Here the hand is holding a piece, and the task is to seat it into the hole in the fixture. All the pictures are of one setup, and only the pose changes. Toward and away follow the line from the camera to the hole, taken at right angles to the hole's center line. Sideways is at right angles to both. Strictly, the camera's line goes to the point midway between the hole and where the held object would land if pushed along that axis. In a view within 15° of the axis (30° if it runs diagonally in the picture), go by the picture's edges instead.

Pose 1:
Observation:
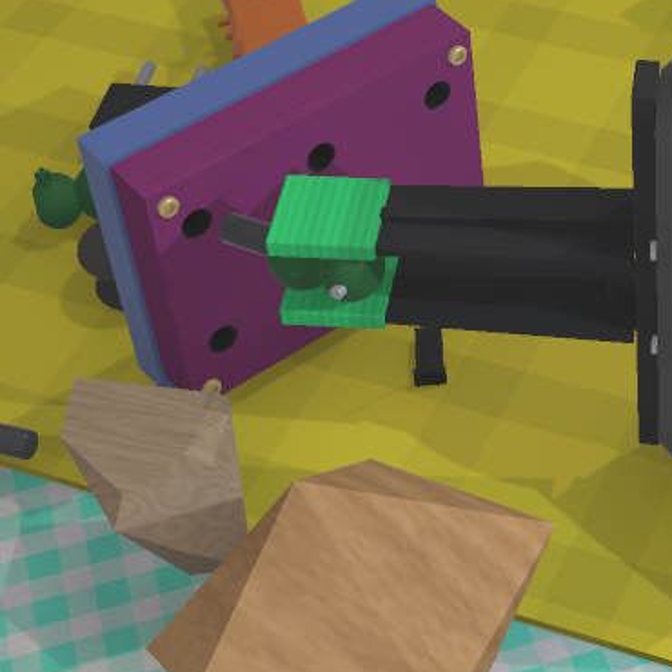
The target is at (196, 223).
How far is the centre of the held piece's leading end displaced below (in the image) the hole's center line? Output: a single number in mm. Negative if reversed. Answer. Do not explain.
-5.0

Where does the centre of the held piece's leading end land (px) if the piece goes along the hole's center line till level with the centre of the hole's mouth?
(209, 209)

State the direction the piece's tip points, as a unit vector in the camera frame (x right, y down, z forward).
[-0.88, -0.26, 0.40]

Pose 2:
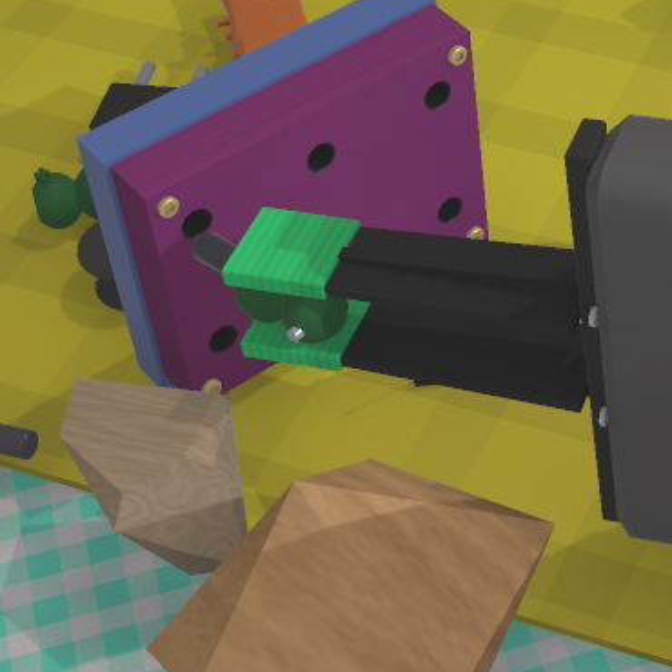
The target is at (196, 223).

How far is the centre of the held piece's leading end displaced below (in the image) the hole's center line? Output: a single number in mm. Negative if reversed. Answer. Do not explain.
+2.7

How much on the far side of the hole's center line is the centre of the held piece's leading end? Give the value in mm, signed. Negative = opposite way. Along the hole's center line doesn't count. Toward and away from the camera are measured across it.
-1.6

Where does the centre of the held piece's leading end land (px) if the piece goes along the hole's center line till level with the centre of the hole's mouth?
(186, 228)

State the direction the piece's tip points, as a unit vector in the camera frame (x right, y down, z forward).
[-0.80, -0.41, 0.43]

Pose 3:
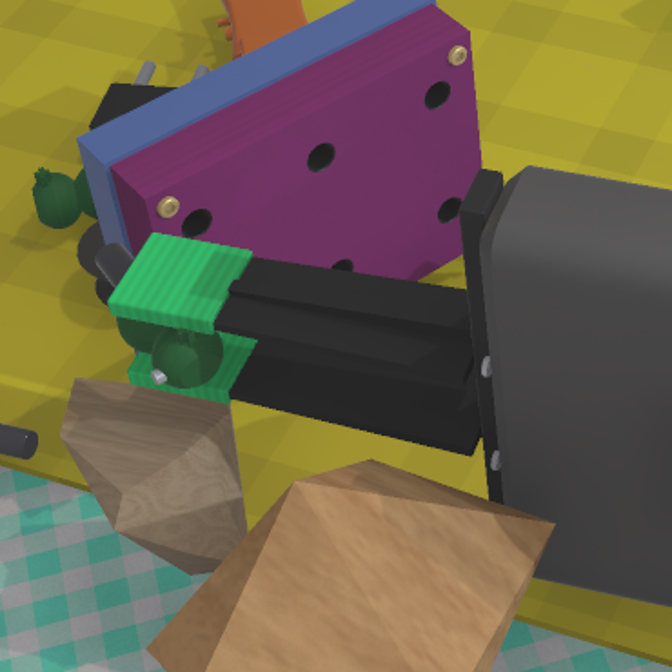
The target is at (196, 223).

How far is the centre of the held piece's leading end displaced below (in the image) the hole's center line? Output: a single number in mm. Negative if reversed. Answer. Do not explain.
+21.5

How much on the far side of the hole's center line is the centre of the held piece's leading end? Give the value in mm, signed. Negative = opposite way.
-16.2

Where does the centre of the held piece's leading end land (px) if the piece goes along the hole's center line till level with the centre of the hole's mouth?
(106, 251)

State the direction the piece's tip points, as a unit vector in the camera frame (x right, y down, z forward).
[-0.62, -0.62, 0.49]

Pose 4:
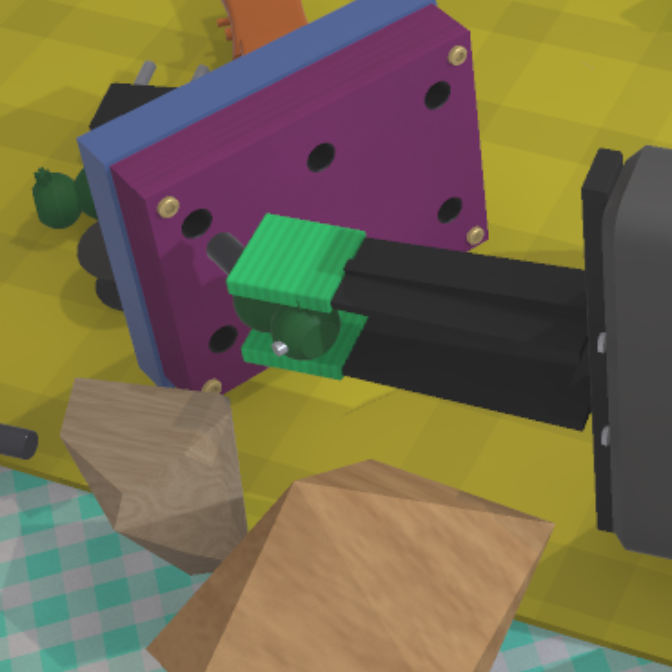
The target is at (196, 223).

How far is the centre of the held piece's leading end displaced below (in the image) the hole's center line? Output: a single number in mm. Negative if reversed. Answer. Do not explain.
0.0

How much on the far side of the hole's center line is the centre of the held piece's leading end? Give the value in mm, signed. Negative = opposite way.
0.0

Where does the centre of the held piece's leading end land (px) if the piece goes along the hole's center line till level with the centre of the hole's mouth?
(196, 223)

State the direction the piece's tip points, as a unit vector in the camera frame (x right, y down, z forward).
[-0.66, -0.51, 0.54]

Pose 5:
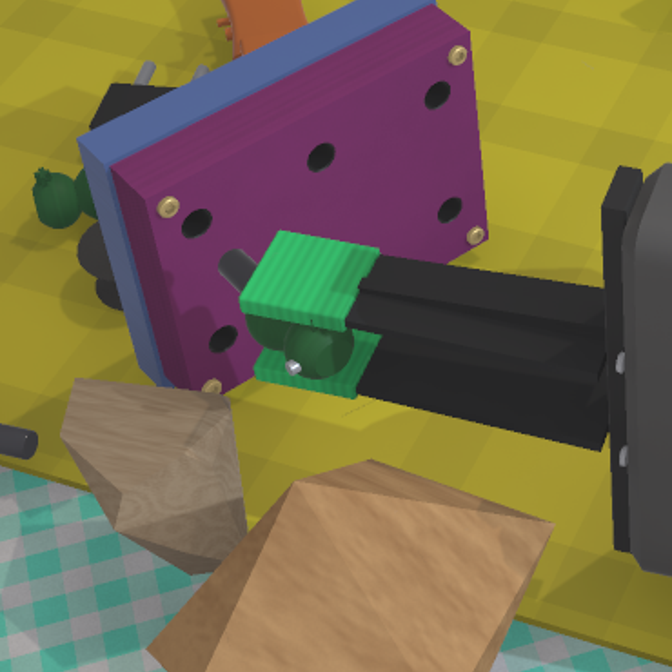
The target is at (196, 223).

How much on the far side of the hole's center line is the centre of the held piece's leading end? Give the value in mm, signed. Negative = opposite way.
-2.5

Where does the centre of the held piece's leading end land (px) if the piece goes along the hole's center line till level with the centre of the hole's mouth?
(189, 222)

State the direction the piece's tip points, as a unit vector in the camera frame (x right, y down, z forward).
[-0.66, -0.51, 0.54]

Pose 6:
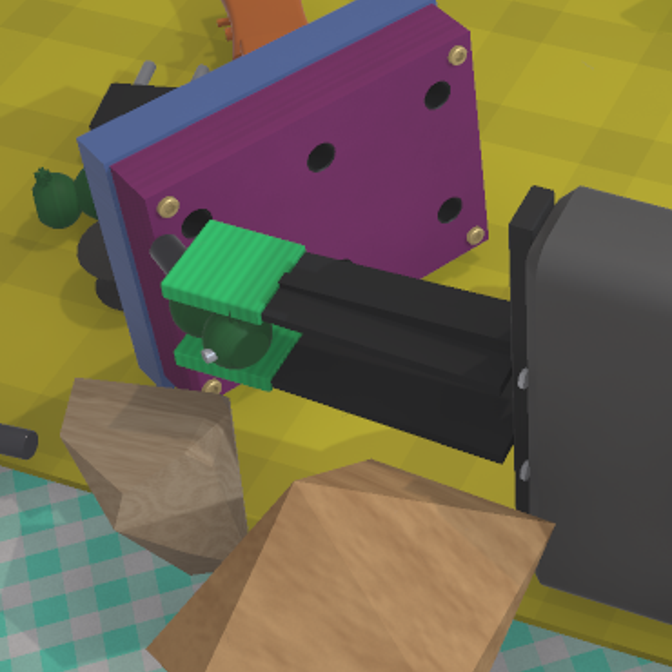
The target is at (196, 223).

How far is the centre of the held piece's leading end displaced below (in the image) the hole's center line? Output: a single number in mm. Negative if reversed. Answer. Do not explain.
+10.3

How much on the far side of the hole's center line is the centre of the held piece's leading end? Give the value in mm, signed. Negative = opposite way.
-3.2

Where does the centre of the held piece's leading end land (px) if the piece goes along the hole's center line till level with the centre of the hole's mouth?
(163, 245)

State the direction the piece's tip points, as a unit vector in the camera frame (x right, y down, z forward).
[-0.61, -0.56, 0.56]

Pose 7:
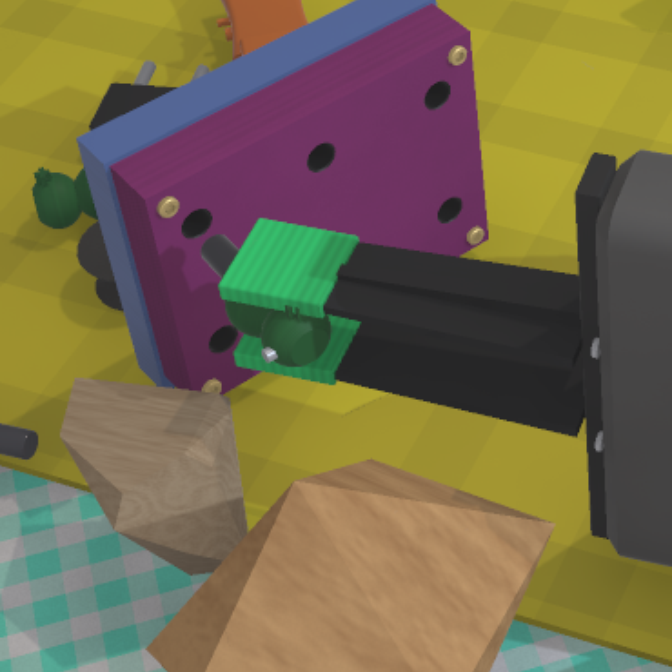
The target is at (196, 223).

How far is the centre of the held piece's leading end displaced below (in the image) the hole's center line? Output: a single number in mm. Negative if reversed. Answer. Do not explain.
+1.4

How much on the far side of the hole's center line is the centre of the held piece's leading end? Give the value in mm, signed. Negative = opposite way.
-1.9

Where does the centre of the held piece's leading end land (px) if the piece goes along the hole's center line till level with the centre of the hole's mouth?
(189, 224)

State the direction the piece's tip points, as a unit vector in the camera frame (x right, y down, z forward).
[-0.64, -0.54, 0.55]

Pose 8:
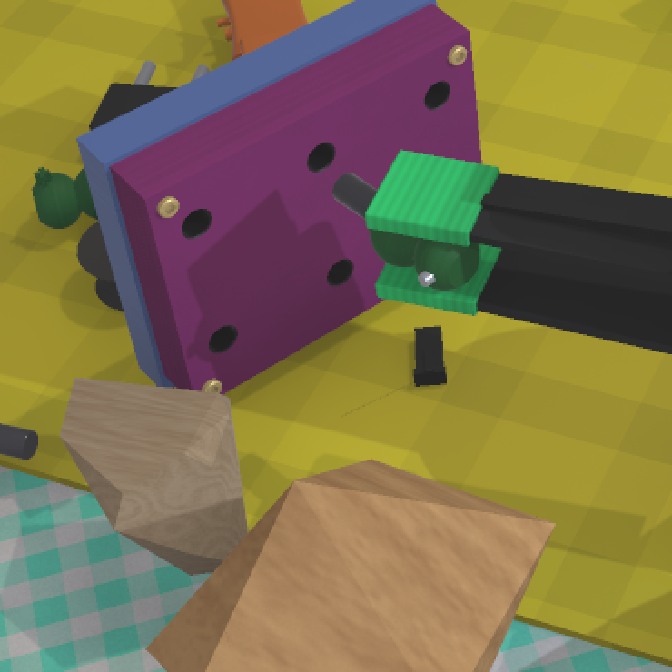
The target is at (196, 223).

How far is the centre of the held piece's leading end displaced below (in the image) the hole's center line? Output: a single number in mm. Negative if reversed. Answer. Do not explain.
-33.6

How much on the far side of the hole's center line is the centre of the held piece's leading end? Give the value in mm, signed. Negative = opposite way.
+7.6

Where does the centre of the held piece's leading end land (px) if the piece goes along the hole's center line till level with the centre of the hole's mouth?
(296, 145)

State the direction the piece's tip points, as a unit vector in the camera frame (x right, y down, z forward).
[-0.74, -0.46, 0.49]
